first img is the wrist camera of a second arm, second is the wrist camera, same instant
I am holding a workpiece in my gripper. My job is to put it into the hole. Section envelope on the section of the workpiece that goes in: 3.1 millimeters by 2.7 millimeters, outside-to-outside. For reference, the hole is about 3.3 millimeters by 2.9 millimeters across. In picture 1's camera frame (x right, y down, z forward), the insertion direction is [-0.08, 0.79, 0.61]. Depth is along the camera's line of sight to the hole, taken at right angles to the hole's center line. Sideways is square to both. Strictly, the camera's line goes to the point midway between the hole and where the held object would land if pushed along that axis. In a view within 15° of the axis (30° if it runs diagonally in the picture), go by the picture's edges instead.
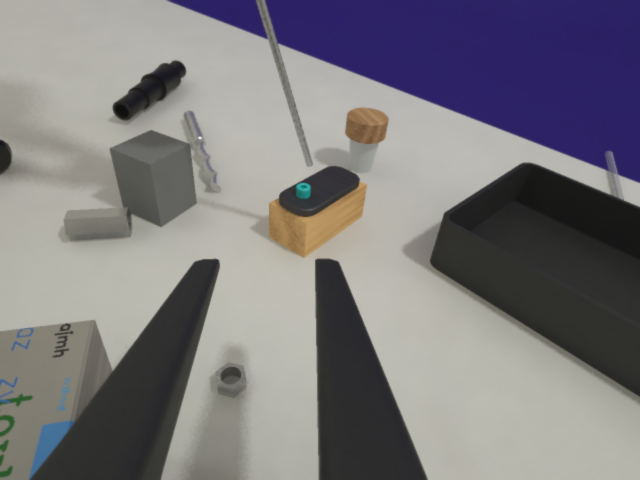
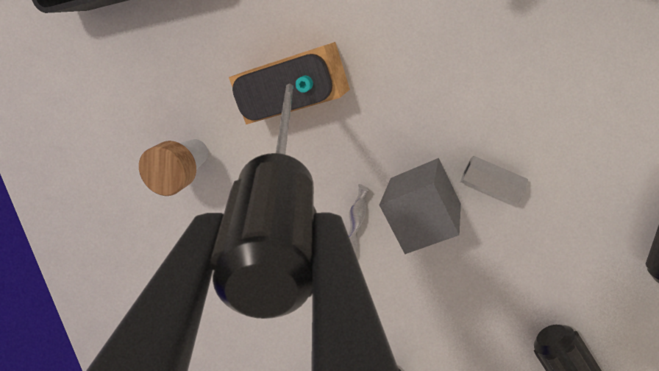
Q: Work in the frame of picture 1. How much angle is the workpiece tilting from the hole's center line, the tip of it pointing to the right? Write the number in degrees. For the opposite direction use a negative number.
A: 18.3

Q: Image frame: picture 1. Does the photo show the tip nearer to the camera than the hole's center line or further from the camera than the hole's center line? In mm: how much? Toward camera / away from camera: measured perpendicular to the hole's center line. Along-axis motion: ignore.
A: 0.2 mm further

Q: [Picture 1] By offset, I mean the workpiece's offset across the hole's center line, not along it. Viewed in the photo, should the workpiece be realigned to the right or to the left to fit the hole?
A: Left

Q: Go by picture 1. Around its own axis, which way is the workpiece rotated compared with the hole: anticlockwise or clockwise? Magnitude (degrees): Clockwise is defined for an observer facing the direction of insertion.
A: Can't tell exactly from this view: somewhere between 51.0° clockwise and 17.0° clockwise. I'd look again from closer, or from another side.

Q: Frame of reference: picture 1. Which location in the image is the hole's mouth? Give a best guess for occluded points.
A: [303, 186]

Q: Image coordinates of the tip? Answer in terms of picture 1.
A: [310, 165]

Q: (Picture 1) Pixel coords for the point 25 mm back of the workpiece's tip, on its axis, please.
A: [294, 113]

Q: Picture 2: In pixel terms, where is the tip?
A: [289, 86]

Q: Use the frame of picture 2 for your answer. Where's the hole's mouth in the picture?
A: [302, 84]

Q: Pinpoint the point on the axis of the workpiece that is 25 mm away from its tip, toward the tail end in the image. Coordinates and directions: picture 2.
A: [286, 110]

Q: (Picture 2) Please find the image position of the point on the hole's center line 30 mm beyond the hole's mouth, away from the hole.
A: [278, 98]

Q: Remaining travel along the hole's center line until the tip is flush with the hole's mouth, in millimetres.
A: 10.9 mm

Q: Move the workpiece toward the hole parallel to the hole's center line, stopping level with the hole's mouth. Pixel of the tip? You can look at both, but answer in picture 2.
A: [297, 82]

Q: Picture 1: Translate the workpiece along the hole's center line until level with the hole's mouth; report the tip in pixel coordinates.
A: [308, 186]
